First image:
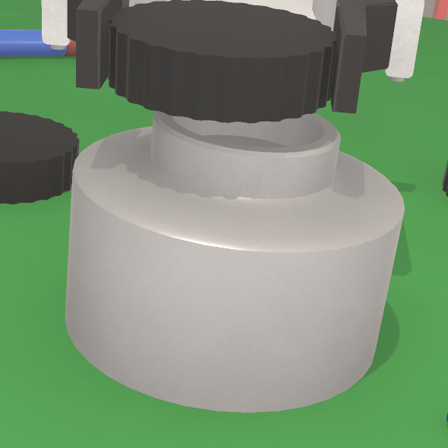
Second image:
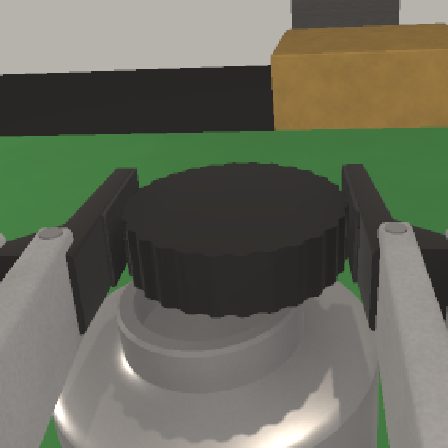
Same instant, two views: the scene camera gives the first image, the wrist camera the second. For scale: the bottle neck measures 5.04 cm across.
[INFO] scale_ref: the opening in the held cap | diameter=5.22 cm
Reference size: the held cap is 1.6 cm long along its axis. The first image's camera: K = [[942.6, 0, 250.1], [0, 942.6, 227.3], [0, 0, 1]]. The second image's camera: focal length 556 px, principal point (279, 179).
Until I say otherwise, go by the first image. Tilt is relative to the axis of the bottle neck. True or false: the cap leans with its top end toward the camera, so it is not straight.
True
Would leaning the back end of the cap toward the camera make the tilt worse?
Yes
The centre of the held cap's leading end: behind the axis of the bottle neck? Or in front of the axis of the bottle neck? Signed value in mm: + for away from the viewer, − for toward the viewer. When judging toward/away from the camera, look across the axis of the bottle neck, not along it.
-2.6
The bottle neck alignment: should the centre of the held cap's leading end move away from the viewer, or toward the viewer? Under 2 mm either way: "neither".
away
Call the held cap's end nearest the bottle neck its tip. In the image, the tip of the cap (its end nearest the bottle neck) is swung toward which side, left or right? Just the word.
right
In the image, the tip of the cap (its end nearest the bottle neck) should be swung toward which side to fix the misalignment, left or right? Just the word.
left
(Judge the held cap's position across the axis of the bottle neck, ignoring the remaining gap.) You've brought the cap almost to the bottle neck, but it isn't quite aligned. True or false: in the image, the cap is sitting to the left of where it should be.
True
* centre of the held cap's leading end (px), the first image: (220, 85)
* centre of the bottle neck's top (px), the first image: (248, 120)
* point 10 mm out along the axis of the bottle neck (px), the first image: (252, 84)
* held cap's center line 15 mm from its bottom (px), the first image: (224, 28)
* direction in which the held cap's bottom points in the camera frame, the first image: [-0.08, 0.90, 0.43]
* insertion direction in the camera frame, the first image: [-0.12, 0.91, 0.40]
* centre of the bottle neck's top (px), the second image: (210, 290)
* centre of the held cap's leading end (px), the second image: (238, 253)
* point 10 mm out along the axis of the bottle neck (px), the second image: (206, 258)
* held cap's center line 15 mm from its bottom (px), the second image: (236, 202)
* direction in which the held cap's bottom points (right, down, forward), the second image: [0.02, 0.93, 0.37]
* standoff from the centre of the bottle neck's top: 9.4 mm
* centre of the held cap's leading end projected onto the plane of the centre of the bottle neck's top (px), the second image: (241, 282)
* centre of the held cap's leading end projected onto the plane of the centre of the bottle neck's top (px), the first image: (216, 119)
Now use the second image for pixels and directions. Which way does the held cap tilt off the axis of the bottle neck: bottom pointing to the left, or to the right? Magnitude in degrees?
left, 2.6°
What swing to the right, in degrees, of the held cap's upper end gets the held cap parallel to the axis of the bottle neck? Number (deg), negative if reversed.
-2.6
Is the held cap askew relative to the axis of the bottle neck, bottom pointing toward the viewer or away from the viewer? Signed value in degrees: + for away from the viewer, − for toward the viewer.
-1.5
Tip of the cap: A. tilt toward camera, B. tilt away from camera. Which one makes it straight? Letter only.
B
